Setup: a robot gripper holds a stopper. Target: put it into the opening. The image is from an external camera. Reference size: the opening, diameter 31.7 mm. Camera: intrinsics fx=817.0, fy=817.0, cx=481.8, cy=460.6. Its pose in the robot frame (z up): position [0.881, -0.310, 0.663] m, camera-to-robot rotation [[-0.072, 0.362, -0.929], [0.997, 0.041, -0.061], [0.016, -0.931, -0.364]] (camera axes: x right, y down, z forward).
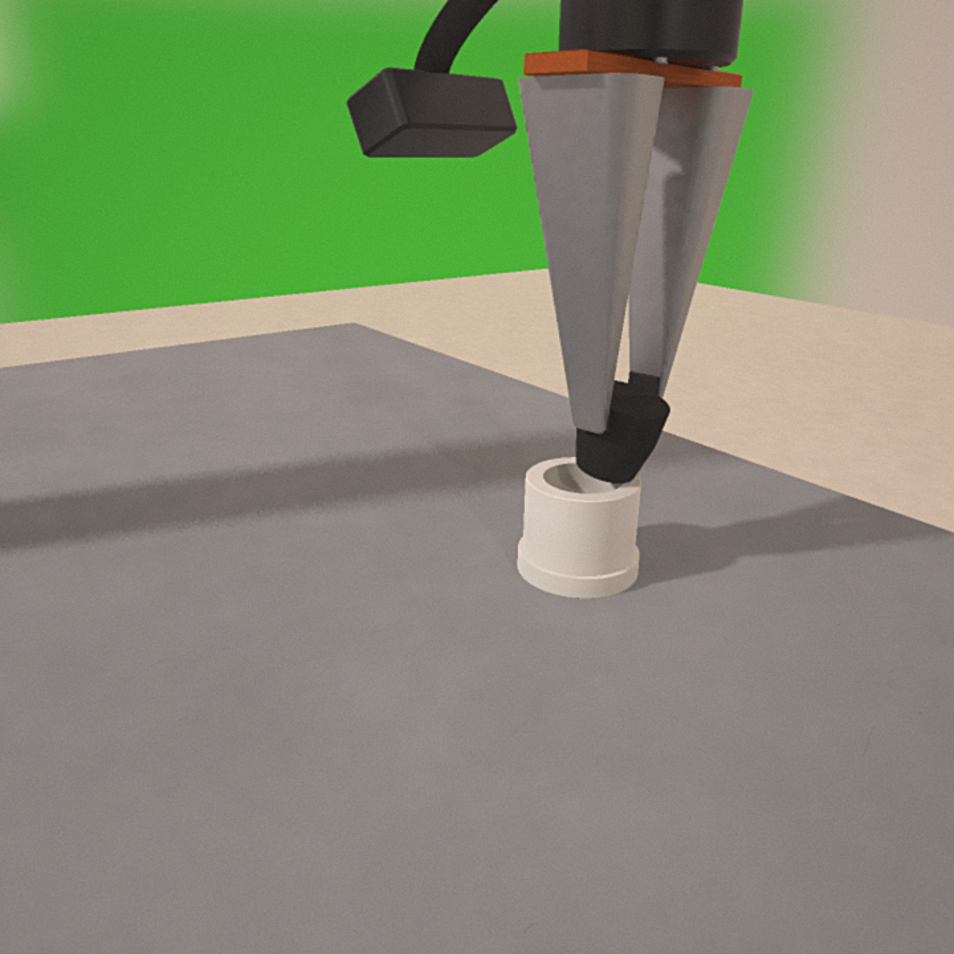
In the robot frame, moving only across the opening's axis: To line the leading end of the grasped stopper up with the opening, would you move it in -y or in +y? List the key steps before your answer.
Move right ≈ -8.3 mm, along [0.08, 1.00, 0.00]
Move away from the camera ≈ -2.6 mm, along [-1.00, 0.08, 0.00]
y: -8.3 × 1.0 + -2.6 × 0.08 = -8.5 mm
Answer: -y
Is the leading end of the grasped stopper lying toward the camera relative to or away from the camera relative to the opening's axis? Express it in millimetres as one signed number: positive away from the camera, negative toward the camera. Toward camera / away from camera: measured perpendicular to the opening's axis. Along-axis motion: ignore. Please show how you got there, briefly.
Bottom at [605, 467], opening at [583, 477]
Gap along the axis ≈ 3.8 mm
Pushed straight in, it lands at [604, 476]
Its miss has a component of 2.5 px away from the camera
Scale that way ≈ 0.96 px/mm
Offset = 2.5 / 0.96 = 2.6 mm
Answer: +2.6
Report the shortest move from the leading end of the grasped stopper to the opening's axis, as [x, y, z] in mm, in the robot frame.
[1.9, -8.5, 0.0]
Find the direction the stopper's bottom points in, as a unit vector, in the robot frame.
[-0.10, -0.20, -0.98]
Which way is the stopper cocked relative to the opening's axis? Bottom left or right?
Left
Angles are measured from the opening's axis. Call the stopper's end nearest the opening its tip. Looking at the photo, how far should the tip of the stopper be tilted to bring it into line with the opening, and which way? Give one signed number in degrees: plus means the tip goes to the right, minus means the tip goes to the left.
12°
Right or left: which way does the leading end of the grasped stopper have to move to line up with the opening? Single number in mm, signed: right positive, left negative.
-8.3
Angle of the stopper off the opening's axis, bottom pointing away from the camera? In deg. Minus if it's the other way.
+5
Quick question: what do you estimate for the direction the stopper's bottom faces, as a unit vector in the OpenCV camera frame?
[-0.21, 0.86, 0.46]
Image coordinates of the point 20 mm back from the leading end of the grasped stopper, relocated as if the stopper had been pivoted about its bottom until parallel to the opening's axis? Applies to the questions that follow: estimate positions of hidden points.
[608, 419]
